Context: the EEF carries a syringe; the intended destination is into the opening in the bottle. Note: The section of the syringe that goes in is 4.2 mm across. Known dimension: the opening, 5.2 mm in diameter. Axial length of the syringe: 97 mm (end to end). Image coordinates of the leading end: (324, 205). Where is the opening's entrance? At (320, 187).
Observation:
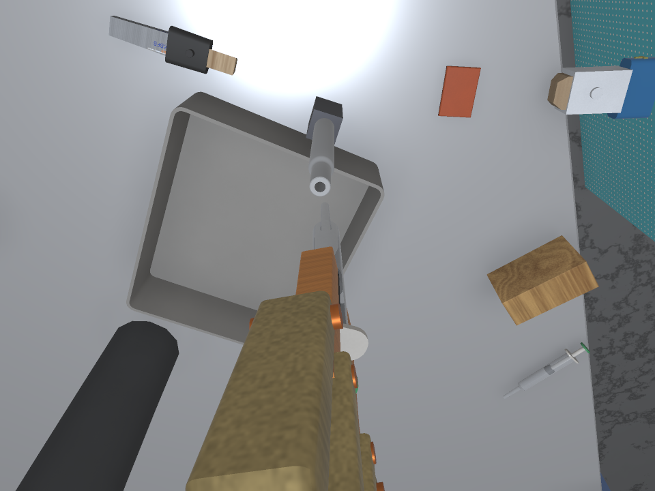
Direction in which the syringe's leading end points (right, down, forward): [-0.02, -0.50, 0.86]
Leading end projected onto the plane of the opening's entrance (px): (325, 182)
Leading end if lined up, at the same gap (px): (318, 211)
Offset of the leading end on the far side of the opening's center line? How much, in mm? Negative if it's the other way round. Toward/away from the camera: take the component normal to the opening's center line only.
-2.6
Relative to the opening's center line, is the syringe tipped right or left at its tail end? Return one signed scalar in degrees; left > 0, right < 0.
-2
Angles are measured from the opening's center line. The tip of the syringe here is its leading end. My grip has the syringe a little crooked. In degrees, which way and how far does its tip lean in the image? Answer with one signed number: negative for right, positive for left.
2°
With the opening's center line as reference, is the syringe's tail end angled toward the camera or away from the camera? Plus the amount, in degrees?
0°
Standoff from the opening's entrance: 26.3 mm
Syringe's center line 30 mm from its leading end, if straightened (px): (323, 241)
